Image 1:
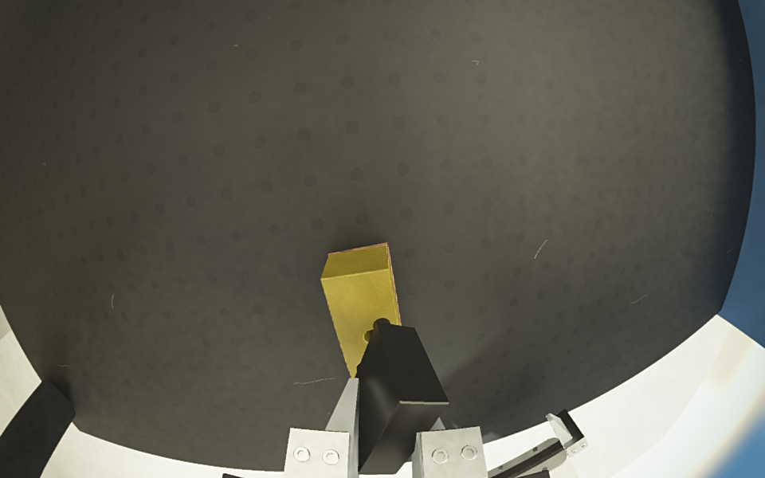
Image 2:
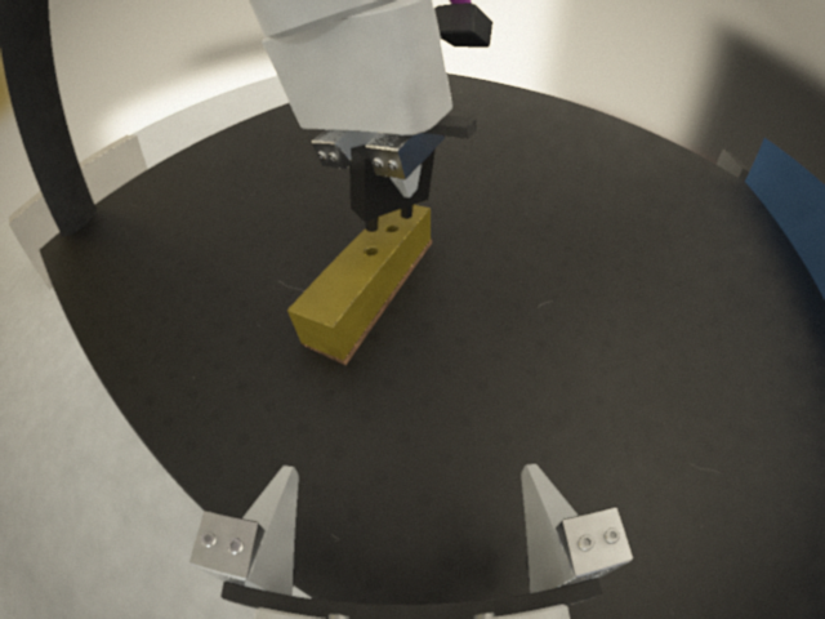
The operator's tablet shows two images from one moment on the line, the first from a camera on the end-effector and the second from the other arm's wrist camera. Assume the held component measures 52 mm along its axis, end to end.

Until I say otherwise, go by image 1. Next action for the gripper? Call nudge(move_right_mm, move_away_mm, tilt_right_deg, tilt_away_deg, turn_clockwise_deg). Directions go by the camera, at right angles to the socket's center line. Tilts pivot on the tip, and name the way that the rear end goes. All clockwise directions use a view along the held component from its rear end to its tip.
nudge(2.3, 11.1, -9, 0, -28)

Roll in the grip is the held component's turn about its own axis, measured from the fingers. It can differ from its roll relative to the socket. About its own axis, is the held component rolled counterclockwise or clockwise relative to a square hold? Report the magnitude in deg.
Clockwise, 19 degrees
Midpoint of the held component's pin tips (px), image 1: (372, 346)
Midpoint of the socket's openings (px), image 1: (377, 357)
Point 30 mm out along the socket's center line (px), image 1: (378, 406)
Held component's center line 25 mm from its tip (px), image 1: (382, 387)
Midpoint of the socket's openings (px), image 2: (381, 239)
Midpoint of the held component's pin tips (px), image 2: (389, 222)
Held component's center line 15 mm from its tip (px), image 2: (390, 201)
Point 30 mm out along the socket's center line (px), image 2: (376, 194)
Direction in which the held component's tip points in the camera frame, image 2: [-0.09, 0.63, 0.77]
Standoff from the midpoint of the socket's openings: 5.1 mm
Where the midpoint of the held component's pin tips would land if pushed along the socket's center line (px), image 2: (390, 229)
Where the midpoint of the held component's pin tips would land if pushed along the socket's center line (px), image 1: (372, 339)

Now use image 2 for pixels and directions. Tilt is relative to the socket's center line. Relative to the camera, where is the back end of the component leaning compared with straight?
Toward the camera

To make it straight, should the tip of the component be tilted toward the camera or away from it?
The tip should be tilted 5° toward the camera.

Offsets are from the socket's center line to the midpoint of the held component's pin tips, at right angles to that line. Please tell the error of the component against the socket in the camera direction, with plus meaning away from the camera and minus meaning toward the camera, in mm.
+9.9 mm

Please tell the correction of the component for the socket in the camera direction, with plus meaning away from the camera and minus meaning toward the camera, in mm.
-9.9 mm

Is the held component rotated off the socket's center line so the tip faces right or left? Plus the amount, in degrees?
Left, 7 degrees

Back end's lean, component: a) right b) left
a
